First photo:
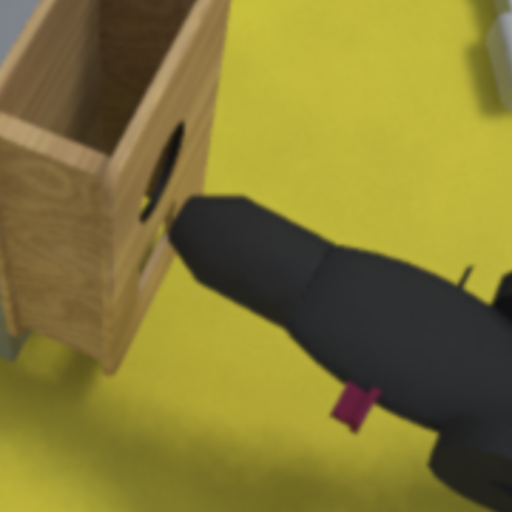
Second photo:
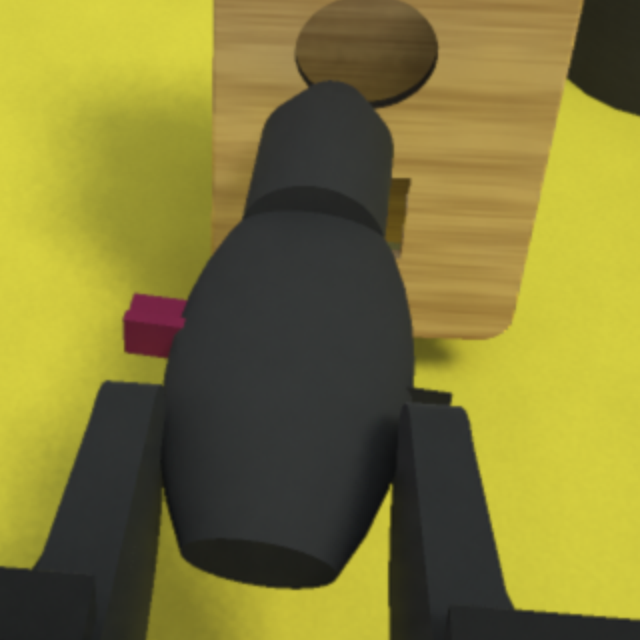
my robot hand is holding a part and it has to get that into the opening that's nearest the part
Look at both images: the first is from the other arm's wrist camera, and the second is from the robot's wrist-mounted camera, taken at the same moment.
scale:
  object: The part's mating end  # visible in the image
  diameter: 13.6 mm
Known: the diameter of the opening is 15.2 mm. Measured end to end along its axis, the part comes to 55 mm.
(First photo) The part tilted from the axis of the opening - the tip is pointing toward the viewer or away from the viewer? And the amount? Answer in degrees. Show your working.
If it were straight, the part would be seen about 82° from end-on
It's seen about 79° from end-on
Its back end leans 82 - 79 = 3° toward the viewer, so its tip points away from the viewer
Answer: away, 3 degrees
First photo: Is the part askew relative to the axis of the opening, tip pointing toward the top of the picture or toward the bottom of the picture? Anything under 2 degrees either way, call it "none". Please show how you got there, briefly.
Tip at (180, 218)
30 mm back along its center line: (375, 321)
If it were straight, that would be at (384, 302)
The difference has a component of 21.2 px toward the bottom of the picture
At about 7.49 px/mm, that's 21.2 / 7.49 = 2.8 mm
Its back end leans asin(2.8 / 30) = 5° that way, so its tip points toward the top of the picture
Answer: up
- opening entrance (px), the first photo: (162, 172)
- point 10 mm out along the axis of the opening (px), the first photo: (230, 200)
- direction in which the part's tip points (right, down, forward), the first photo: [-0.86, -0.48, 0.20]
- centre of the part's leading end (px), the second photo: (333, 107)
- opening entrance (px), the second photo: (366, 54)
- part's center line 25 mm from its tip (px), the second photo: (305, 276)
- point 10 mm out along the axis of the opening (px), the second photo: (369, 112)
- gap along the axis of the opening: 4.3 mm
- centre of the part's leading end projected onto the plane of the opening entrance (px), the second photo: (332, 82)
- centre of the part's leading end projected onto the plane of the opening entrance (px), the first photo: (151, 206)
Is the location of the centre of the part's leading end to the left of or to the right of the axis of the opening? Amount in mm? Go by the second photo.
left, 3.7 mm
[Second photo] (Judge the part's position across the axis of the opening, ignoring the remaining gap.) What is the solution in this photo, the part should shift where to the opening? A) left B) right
B
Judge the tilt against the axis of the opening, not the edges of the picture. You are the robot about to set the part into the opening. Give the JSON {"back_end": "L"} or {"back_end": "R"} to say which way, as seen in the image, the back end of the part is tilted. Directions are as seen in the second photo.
{"back_end": "L"}
